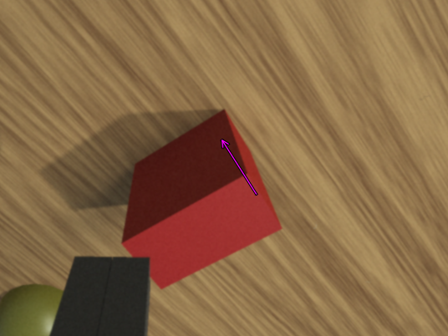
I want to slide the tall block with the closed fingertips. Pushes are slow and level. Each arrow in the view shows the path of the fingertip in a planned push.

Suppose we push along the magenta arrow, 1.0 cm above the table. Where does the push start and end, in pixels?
From [256, 194] to [222, 140]

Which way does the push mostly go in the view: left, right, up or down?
up

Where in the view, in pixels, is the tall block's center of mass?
[195, 190]

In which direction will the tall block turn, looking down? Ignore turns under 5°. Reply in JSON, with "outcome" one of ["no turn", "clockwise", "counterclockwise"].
{"outcome": "counterclockwise"}
